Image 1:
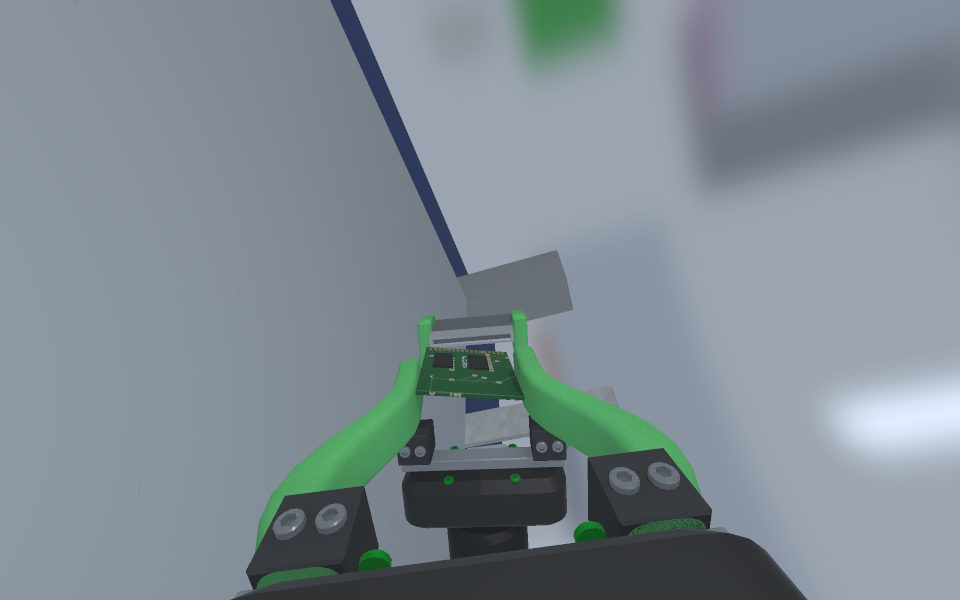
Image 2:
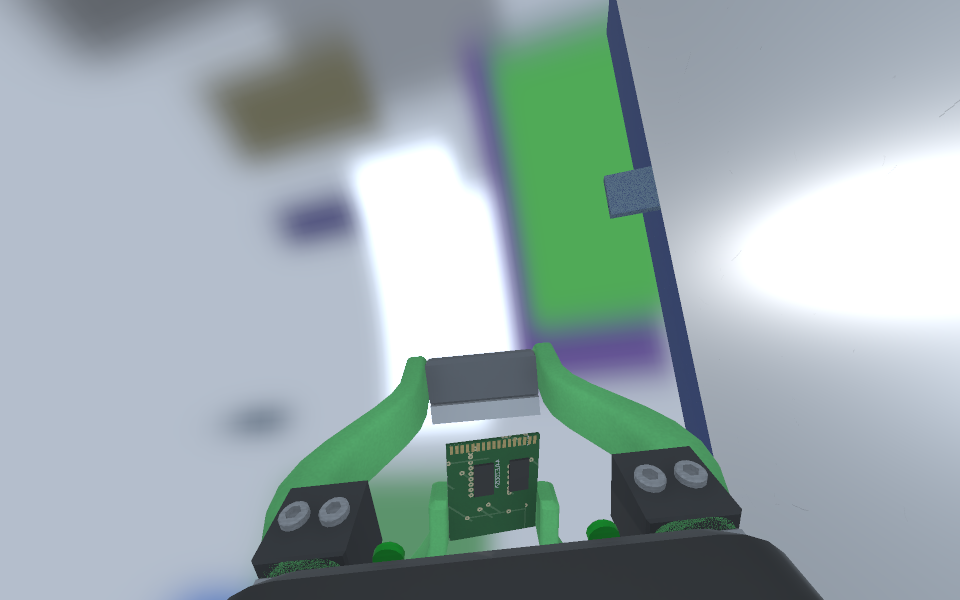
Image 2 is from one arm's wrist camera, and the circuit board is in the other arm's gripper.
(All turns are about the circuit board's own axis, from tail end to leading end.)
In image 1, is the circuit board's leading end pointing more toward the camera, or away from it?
away
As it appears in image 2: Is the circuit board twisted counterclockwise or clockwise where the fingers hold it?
counterclockwise
